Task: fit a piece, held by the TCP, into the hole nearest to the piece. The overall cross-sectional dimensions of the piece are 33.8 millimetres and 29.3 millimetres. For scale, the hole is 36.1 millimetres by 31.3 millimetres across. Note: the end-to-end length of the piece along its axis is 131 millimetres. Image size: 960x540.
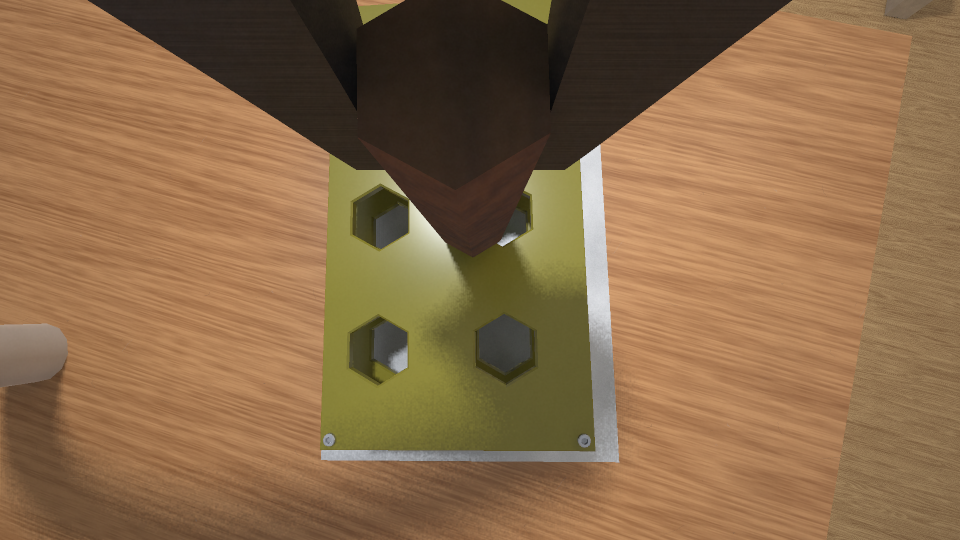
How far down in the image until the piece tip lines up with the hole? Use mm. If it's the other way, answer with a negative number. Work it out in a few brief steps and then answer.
Lower end at (472, 226), hole at (501, 213)
Gap along the axis ≈ 2.1 mm
Pushed straight in, it lands at (472, 226)
Its miss has a component of 13.5 px down in the image
Scale that way ≈ 1.81 px/mm
Offset = 13.5 / 1.81 = 7.5 mm
=> -7.5
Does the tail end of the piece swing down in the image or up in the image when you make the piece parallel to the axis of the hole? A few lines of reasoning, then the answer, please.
Lower end at (472, 226)
50 mm back along its center line: (469, 204)
If it were straight, that would be at (461, 195)
The difference has a component of 8.8 px down in the image
At about 2.5 px/mm, that's 8.8 / 2.5 = 3.5 mm
Its tail end leans asin(3.5 / 50) = 4° that way, so its lower end points up in the image
=> up
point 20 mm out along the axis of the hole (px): (501, 201)
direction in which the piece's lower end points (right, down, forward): [0.00, 0.04, 1.00]
